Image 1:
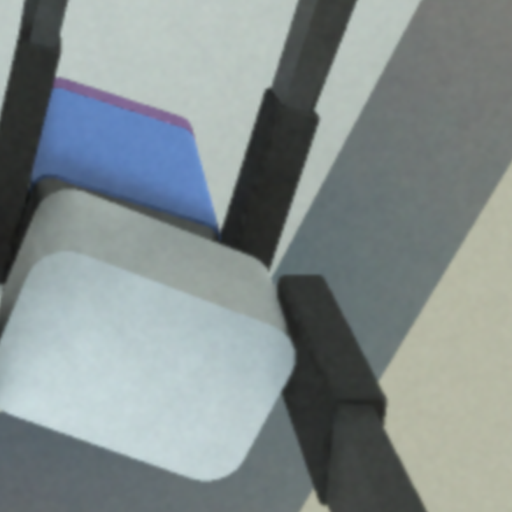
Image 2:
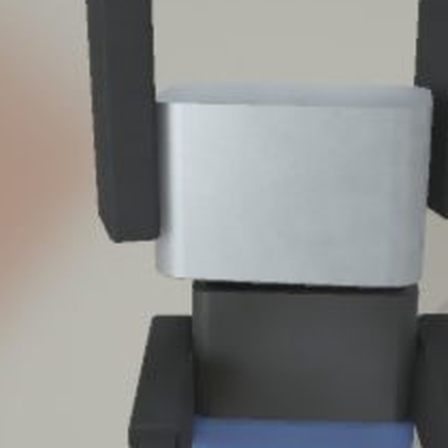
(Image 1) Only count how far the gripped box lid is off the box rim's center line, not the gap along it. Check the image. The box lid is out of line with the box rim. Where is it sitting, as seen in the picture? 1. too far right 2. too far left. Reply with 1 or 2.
1
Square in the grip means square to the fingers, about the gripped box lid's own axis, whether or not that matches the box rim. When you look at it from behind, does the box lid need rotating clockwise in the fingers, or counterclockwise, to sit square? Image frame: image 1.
counterclockwise
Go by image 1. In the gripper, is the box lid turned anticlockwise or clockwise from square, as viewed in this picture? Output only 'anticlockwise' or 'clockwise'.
clockwise
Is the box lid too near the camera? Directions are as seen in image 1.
Yes
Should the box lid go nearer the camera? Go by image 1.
No
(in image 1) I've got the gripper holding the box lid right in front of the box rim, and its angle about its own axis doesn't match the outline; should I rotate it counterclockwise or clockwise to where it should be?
Rotate it 3.8° counterclockwise.
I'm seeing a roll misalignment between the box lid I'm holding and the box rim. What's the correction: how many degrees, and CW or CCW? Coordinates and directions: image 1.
3.8° CCW
